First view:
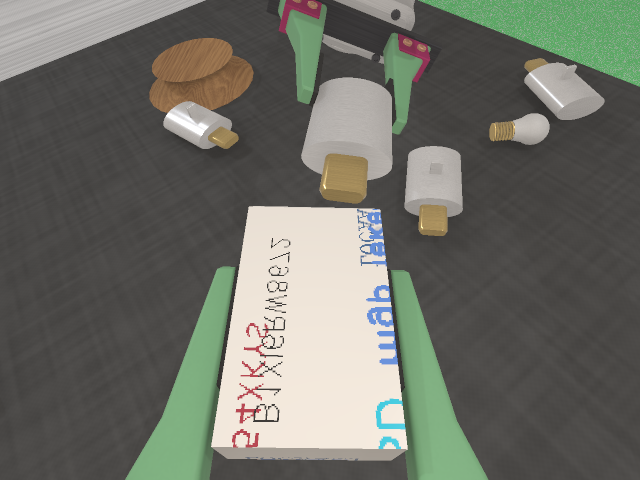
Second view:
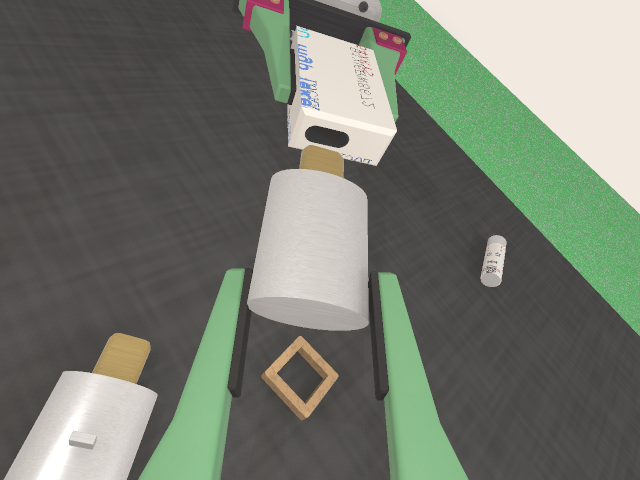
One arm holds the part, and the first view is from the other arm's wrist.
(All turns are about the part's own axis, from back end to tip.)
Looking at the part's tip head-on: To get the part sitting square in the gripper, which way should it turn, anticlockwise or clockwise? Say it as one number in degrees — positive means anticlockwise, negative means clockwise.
-15
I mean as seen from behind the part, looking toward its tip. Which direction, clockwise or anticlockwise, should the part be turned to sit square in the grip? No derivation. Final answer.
Anticlockwise
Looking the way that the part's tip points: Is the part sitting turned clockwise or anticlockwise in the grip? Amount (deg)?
15° clockwise
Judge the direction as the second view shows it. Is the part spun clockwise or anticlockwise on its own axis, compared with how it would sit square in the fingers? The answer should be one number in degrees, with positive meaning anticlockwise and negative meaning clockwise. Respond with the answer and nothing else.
-15
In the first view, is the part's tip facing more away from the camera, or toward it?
Toward
